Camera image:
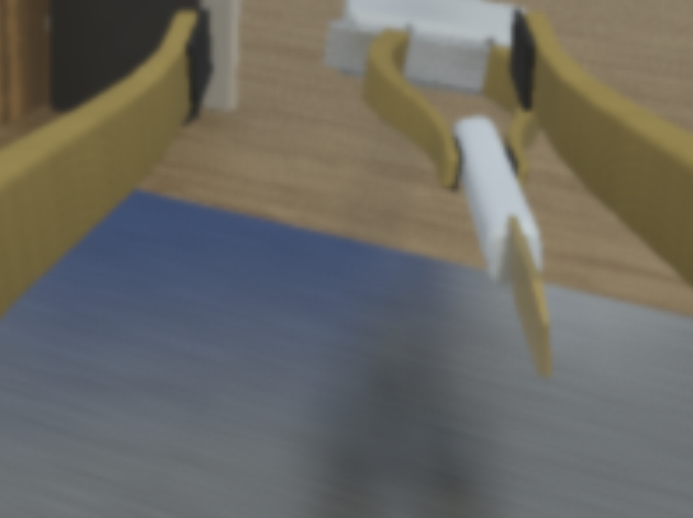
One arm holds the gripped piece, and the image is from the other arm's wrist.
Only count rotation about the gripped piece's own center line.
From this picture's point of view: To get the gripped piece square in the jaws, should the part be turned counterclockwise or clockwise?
Clockwise
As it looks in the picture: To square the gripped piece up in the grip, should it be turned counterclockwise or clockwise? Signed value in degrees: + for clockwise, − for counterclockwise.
+16
